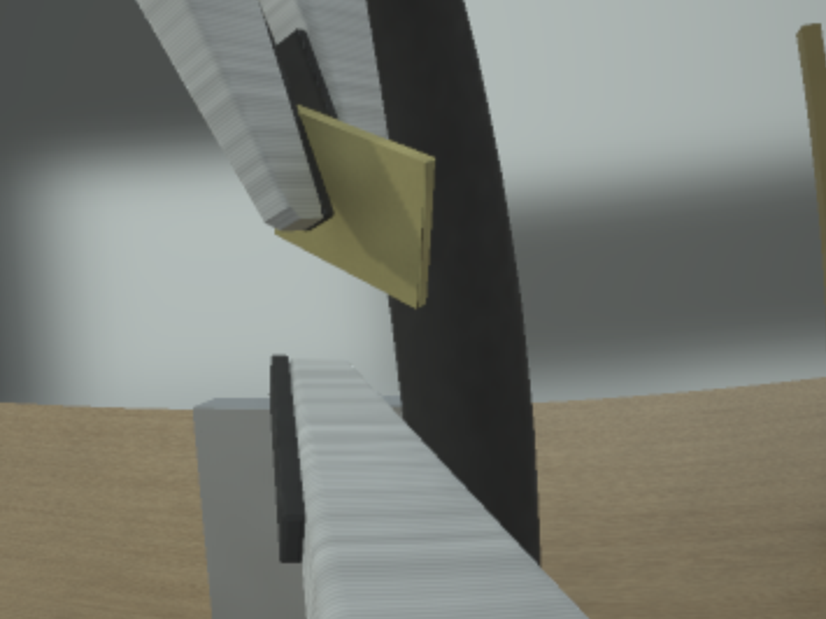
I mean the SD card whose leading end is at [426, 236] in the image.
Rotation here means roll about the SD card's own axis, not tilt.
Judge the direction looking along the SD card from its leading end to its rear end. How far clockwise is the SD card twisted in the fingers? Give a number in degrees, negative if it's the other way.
-20
